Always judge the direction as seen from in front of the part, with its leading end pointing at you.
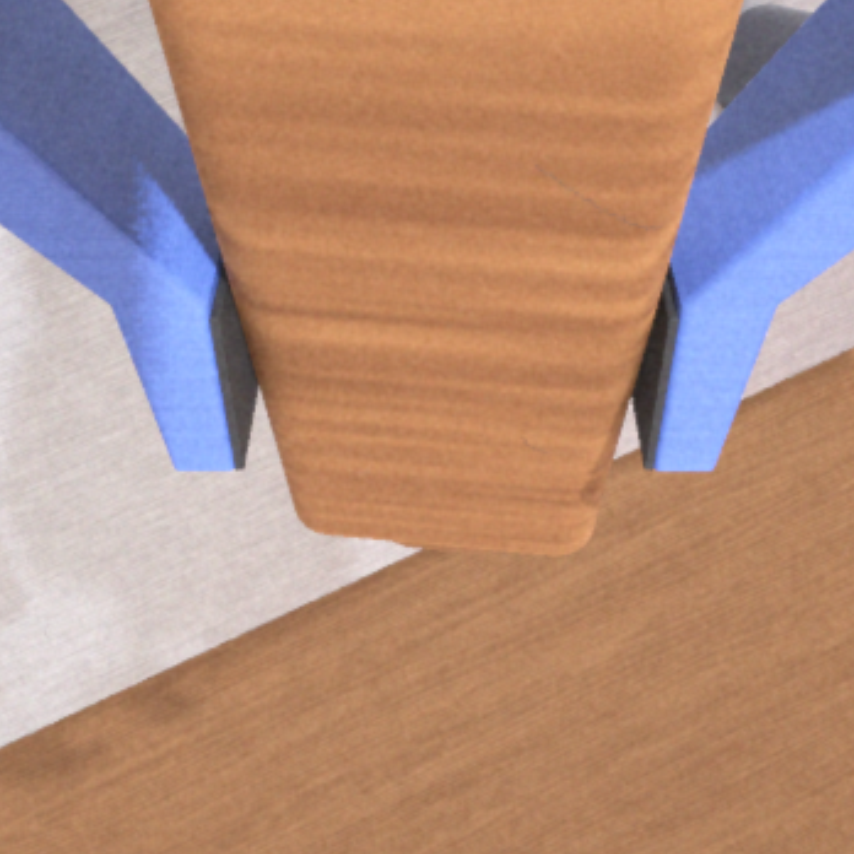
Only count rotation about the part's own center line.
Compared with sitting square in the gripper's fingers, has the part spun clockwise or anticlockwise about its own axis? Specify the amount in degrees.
6° anticlockwise
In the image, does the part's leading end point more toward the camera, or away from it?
away
